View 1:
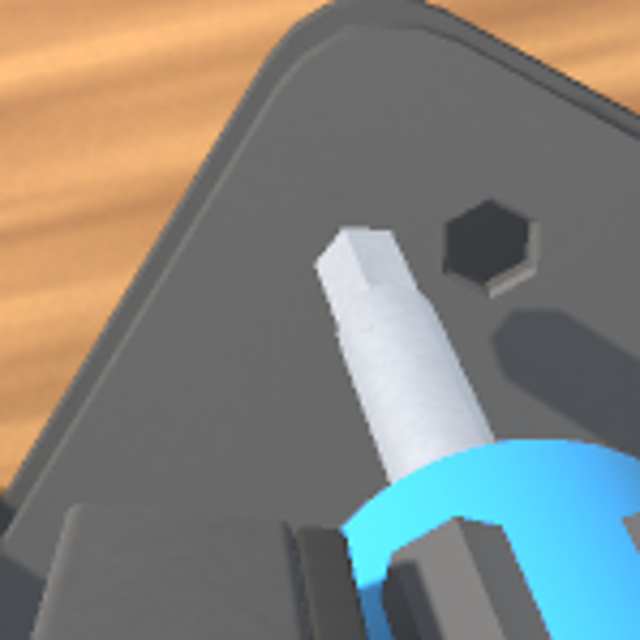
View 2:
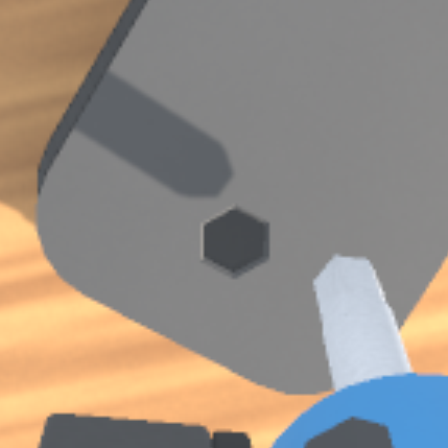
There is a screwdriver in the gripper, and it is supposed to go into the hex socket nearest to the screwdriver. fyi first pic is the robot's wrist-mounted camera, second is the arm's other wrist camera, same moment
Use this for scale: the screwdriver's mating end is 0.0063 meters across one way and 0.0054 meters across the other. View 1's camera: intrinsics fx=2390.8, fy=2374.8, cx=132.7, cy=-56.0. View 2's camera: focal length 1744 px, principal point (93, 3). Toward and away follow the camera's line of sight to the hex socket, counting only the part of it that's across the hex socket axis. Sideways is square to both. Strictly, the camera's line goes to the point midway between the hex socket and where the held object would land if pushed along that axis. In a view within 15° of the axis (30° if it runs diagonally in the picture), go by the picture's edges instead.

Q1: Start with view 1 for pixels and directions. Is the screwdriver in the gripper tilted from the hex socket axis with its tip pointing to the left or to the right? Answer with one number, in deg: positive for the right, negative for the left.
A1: -2

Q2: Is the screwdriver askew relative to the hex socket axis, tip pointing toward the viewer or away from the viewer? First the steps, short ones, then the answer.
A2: If it were straight, the screwdriver would be seen about 23° from end-on
It's seen about 26° from end-on
Its rear end leans 26 - 23 = 3° away from the viewer, so its tip points toward the viewer
Final answer: toward

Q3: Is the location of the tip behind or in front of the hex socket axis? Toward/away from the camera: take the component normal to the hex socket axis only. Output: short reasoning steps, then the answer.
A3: View 1: tip at (360, 264), hex socket at (491, 248)
View 2: tip at (347, 284), hex socket at (234, 242)
Let g be the gap along the axis, d the offset away from view 1's camera, and s the offset to the right in view 1
s ≈ -8.6 mm
In view 1 it looks -2.3 mm out along the axis: 0.39 g + 0.92 d + 0.06 s = -2.3
In view 2 it looks 6.1 mm out along the axis: 0.38 g - 0.92 d + 0.1 s = 6.1
Solving: g = 6.7 mm, d = -4.8 mm
Final answer: in front

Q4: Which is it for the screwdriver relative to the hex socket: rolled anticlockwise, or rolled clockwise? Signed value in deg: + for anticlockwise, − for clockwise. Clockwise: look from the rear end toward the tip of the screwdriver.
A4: 23

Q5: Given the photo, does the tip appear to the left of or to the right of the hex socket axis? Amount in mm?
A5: left, 8.6 mm

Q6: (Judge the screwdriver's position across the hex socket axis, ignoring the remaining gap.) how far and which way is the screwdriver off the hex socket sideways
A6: 8.6 mm left
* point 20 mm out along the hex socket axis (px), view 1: (544, 368)
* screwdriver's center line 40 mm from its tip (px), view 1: (495, 589)
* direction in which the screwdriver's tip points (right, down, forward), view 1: [-0.08, -0.28, 0.96]
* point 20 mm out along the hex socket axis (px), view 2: (256, 331)
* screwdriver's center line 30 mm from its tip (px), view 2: (386, 429)
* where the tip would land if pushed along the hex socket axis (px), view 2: (336, 256)
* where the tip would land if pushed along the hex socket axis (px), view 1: (350, 228)
